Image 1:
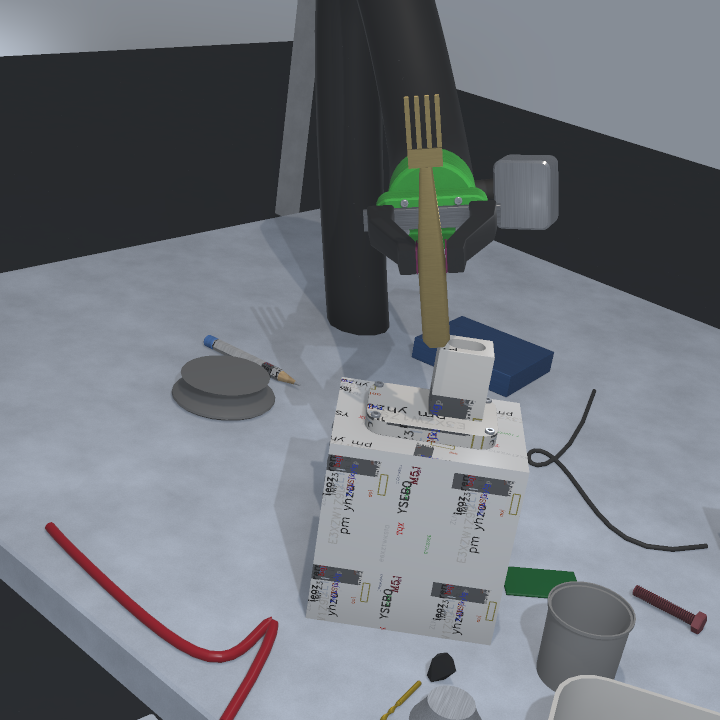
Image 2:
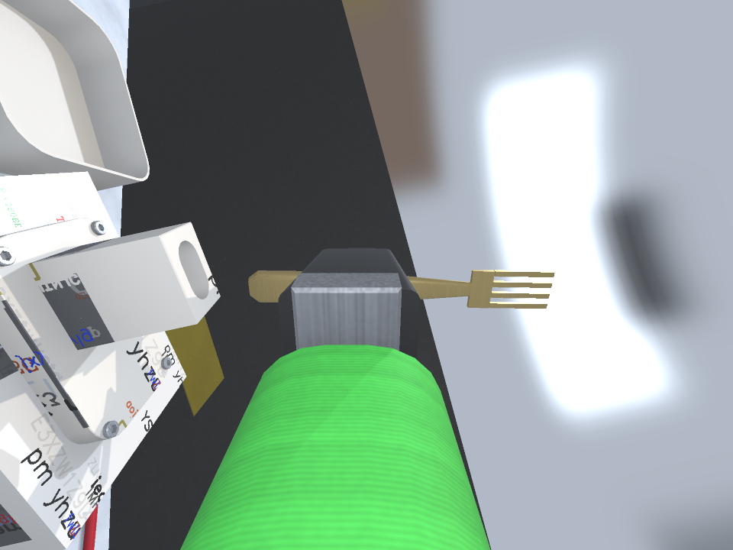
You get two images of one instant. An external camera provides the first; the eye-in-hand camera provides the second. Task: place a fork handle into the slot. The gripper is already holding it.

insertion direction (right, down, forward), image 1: [-0.13, 0.90, 0.42]
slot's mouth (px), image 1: (466, 344)

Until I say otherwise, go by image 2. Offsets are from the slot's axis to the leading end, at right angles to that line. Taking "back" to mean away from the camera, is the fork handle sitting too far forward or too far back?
too far back

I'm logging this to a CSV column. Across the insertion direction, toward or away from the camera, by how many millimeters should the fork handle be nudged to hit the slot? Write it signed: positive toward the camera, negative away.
31

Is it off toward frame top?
No

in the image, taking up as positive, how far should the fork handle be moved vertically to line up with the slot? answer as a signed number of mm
+11 mm
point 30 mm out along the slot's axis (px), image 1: (475, 298)
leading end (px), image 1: (436, 346)
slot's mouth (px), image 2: (194, 270)
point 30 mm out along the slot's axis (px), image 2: (275, 252)
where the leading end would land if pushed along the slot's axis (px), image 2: (234, 289)
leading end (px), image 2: (250, 286)
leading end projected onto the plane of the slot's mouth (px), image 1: (434, 358)
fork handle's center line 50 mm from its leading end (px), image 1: (431, 261)
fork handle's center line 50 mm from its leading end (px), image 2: (358, 287)
